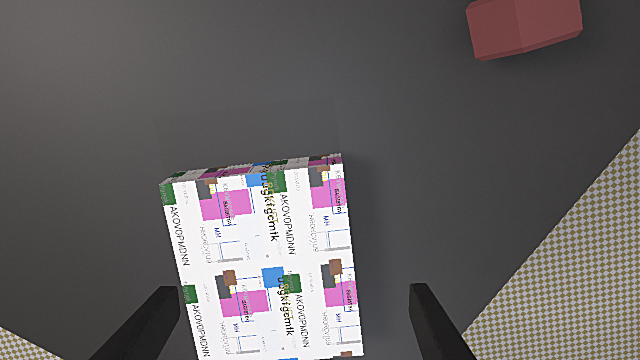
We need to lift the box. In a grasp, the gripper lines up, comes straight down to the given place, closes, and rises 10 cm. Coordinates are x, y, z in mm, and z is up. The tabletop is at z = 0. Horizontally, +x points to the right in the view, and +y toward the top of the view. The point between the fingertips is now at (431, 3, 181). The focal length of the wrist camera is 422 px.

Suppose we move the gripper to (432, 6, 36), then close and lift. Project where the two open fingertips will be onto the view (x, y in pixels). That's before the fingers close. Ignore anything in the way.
(263, 166) and (366, 164)

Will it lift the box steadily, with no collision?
No

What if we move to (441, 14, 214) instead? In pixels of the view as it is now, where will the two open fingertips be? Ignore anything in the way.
(168, 349) and (502, 346)
